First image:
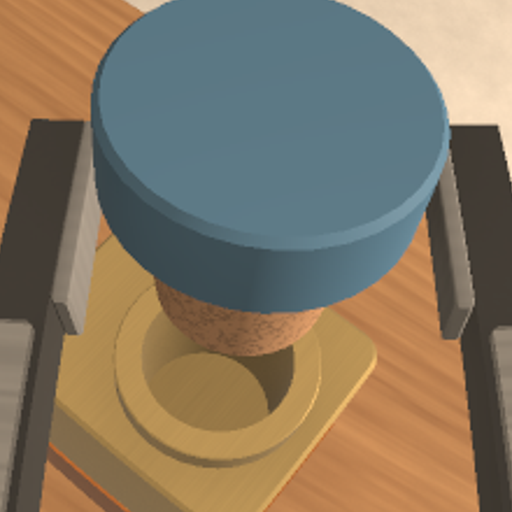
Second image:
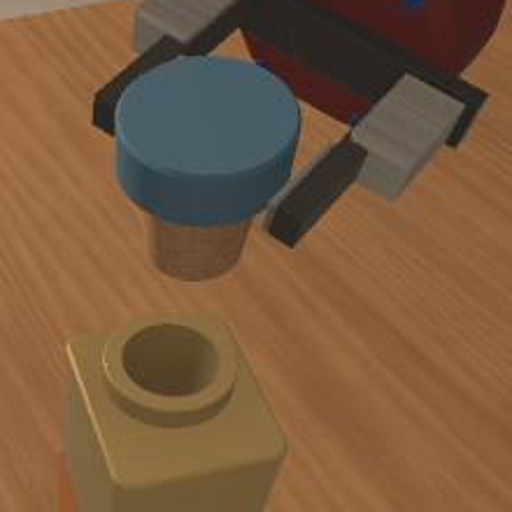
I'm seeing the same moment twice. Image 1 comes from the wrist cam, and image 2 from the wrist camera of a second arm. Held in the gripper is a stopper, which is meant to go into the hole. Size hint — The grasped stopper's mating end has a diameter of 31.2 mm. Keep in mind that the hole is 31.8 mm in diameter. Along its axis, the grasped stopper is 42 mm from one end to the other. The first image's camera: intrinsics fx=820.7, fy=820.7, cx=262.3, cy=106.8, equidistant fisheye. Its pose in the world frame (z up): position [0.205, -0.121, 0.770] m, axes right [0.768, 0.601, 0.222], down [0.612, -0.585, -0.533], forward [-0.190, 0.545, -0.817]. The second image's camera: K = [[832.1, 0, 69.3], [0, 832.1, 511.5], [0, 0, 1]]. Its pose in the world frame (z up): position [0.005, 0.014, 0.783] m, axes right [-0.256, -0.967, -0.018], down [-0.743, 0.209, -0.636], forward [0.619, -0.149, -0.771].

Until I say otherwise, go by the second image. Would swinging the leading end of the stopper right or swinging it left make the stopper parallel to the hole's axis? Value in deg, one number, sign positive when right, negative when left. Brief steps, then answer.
Leading end at (193, 244)
30 mm back along its center line: (203, 154)
If it were straight, that would be at (209, 146)
The difference has a component of 5.2 px left
At about 4.06 px/mm, that's 5.2 / 4.06 = 1.3 mm
Its rear end leans asin(1.3 / 30) = 2° that way, so its leading end points right
=> -2

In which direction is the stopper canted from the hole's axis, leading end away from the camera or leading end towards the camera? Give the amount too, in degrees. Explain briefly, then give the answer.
Leading end at (193, 244)
30 mm back along its center line: (203, 154)
If it were straight, that would be at (209, 146)
The difference has a component of 8.1 px towards the camera
At about 2.42 px/mm, that's 8.1 / 2.42 = 3.3 mm
Its rear end leans asin(3.3 / 30) = 6° that way, so its leading end points away from the camera
=> 6° away

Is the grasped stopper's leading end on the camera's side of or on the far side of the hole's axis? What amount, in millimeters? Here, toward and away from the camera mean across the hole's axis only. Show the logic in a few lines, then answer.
The second image: leading end at (193, 244), hole at (170, 359)
The first image: leading end at (241, 279), hole at (218, 358)
Let g be the gap along the axis, d the offset away from the second image's camera, and s the offset to the right in the second image
s ≈ 1.0 mm
In the second image it looks 32.0 mm out along the axis: 0.69 g + 0.72 d = 32.0
In the first image it looks 13.0 mm out along the axis: 0.35 g - 0.73 d - 0.59 s = 13.0
Solving: g = 43.9 mm, d = 2.4 mm
=> 2.4 mm to the far side
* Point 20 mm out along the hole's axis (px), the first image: (227, 322)
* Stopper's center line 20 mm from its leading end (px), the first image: (255, 203)
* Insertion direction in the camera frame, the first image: [-0.13, 0.60, 0.79]
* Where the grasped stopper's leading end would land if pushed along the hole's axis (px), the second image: (174, 354)
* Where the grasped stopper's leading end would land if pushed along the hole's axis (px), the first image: (218, 368)

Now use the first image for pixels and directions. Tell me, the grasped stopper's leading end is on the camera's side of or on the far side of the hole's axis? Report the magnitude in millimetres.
2.3 mm to the camera's side
